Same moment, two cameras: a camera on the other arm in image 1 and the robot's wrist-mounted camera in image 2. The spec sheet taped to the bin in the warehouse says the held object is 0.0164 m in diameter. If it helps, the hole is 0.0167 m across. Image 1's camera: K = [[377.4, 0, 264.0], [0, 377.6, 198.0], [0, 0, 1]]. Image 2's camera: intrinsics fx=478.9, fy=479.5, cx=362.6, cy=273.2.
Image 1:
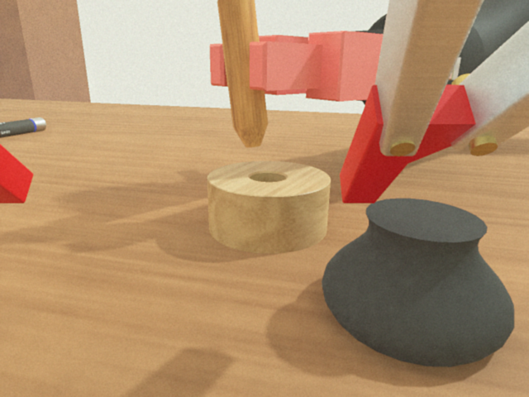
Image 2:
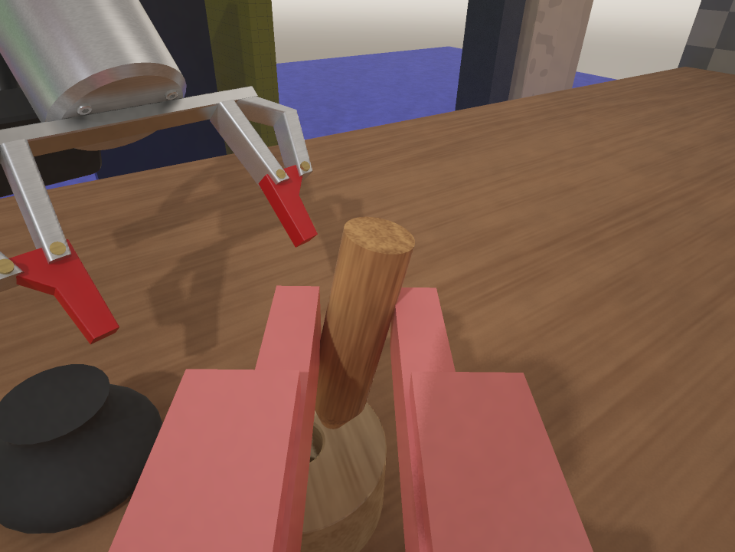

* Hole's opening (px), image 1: (268, 176)
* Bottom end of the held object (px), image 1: (253, 146)
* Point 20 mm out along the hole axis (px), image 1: (268, 132)
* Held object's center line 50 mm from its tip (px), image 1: (239, 32)
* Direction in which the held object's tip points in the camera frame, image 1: [0.11, 0.97, 0.20]
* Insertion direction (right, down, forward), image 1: [-0.01, 0.94, 0.34]
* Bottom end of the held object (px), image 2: (331, 419)
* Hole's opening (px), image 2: (295, 441)
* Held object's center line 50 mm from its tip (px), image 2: (367, 281)
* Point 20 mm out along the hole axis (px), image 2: (291, 396)
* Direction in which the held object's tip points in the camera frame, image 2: [-0.20, 0.82, 0.54]
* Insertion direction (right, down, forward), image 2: [-0.02, 0.83, 0.55]
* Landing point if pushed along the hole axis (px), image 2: (332, 444)
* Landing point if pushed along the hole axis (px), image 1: (253, 170)
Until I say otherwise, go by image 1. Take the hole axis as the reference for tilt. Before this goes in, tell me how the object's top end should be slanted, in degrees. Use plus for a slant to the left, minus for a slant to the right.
-7.2°
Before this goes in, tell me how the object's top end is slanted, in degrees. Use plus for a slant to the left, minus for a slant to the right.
+7.2°
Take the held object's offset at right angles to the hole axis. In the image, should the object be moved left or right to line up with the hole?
Right
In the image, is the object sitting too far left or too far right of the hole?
Left
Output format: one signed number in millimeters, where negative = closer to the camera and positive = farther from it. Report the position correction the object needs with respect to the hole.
-9.1
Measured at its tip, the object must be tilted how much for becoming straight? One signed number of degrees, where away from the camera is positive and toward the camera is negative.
+8.1°
